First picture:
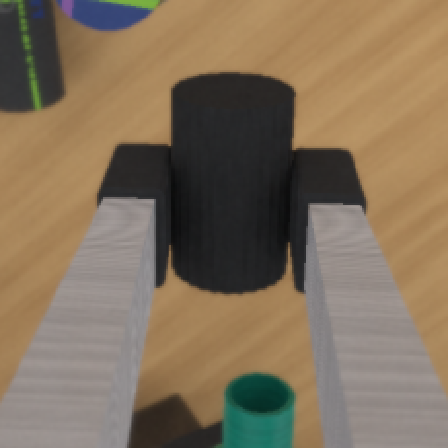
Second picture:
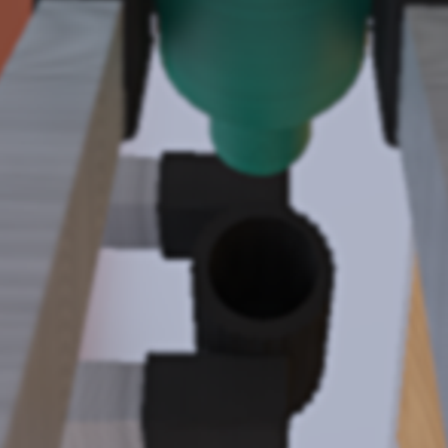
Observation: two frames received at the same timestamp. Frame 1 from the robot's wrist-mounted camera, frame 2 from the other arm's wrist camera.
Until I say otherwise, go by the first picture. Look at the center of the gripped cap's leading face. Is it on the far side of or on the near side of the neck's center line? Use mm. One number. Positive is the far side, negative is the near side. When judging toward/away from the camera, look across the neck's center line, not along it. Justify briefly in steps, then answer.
The first picture: leading end at x=229, y=264, neck at x=259, y=393
The second picture: leading end at x=262, y=267, neck at x=260, y=128
Let g be the gap along the axis, d the offset away from the first picture's camera, and s the offset to the right in the first picture
s ≈ -4.9 mm
In the first picture it looks 16.9 mm out along the axis: 0.8 g + 0.6 d + 0.01 s = 16.9
In the second picture it looks 0.6 mm across the axis (right is positive): 1.0 d - 0.02 s = 0.6
Solving: g = 20.8 mm, d = 0.5 mm
Answer: 0.5

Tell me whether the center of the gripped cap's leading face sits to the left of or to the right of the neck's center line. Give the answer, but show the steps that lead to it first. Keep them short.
Leading end at x=229, y=264, neck at x=259, y=393
Gap along the axis ≈ 20.9 mm
Pushed straight on, it lands at x=226, y=389
Its miss has a component of 33.4 px left
Scale that way ≈ 6.78 px/mm
Offset = 33.4 / 6.78 = 4.9 mm
Answer: Left
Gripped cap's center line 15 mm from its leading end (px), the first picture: x=231, y=166
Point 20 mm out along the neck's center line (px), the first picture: x=264, y=273
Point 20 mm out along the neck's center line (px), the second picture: x=258, y=222
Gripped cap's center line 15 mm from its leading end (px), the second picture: x=261, y=324
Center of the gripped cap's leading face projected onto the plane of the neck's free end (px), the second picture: x=265, y=172

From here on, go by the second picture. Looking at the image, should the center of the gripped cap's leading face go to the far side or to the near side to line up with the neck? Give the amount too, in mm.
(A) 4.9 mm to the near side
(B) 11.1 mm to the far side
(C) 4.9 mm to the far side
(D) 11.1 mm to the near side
C

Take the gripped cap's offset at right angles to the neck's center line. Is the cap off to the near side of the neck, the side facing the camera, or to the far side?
near
